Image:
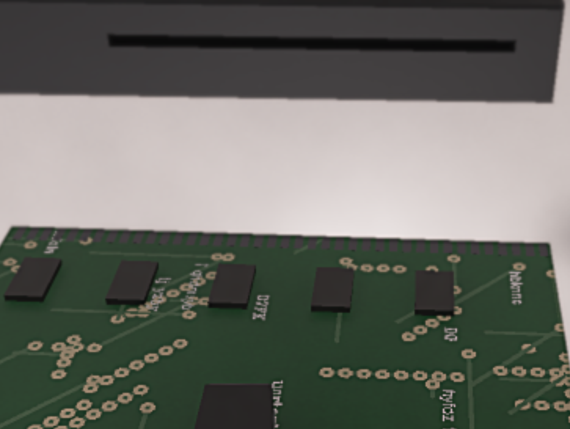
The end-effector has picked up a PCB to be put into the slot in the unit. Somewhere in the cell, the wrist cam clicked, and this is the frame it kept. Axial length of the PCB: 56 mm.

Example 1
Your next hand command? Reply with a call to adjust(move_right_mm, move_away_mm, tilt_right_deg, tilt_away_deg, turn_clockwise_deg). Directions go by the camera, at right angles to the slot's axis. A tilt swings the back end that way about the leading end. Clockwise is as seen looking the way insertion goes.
adjust(0.2, -0.2, 2, 1, 0)
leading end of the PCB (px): (278, 237)
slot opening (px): (310, 43)
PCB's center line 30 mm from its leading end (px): (250, 365)
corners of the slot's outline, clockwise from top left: (110, 34), (512, 39), (511, 52), (112, 47)
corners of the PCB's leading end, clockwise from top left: (23, 224), (537, 241), (536, 250), (25, 233)
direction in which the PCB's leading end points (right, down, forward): [0.06, -0.59, 0.80]
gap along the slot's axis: 69 mm
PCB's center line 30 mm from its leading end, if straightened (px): (256, 369)
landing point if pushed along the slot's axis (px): (309, 44)
